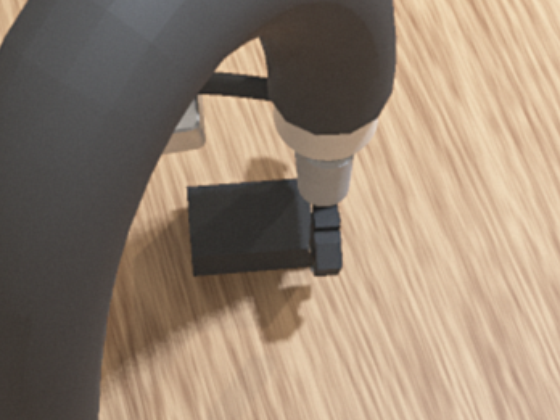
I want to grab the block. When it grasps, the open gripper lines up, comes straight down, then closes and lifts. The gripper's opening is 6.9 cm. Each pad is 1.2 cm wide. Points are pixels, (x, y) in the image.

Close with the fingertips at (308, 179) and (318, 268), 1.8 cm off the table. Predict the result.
It's held firmly, and lifts cleanly.
